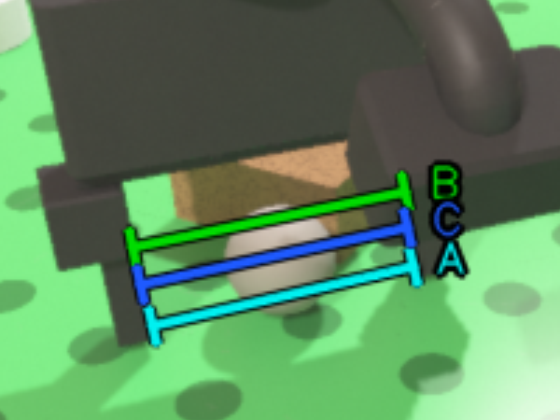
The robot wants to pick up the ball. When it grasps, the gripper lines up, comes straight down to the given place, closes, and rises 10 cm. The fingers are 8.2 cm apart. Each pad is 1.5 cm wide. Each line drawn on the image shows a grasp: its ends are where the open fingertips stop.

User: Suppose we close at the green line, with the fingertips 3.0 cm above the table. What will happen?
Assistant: It slips out of the fingers as they lift.
